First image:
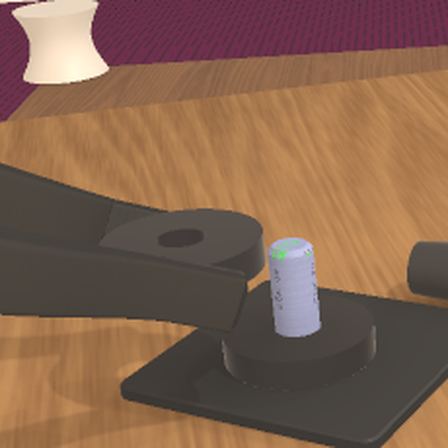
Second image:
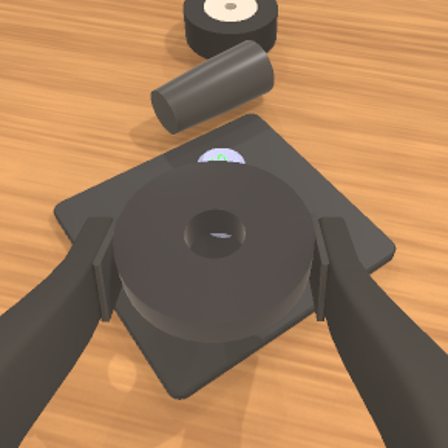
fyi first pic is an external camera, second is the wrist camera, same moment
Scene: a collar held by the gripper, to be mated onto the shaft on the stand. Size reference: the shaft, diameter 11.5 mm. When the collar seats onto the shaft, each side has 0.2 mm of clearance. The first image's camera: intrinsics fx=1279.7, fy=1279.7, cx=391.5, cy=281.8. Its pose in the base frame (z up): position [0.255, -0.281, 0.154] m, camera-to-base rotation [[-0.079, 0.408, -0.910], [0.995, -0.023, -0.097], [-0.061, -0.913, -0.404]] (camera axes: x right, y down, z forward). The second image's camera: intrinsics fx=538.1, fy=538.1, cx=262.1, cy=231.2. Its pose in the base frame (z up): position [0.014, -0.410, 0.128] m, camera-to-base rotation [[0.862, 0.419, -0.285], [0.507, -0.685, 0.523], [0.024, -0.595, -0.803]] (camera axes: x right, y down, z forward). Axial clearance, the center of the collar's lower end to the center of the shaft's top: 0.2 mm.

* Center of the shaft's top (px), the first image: (289, 244)
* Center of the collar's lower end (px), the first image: (185, 268)
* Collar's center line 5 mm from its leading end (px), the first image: (182, 249)
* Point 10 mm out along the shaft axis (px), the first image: (285, 206)
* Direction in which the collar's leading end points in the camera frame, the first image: [0.06, 0.91, 0.40]
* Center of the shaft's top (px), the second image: (220, 161)
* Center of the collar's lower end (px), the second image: (216, 256)
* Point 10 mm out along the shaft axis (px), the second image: (219, 129)
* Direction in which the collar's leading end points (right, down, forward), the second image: [-0.02, 0.59, 0.80]
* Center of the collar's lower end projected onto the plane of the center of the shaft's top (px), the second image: (216, 256)
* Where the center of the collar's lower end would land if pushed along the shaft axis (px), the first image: (185, 269)

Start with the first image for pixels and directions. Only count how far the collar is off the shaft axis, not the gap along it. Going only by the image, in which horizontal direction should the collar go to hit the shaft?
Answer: Rightward

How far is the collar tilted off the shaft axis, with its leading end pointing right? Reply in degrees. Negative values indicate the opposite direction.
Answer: 0

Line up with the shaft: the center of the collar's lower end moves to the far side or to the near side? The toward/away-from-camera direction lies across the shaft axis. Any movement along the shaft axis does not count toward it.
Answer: Far side

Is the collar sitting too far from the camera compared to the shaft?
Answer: No
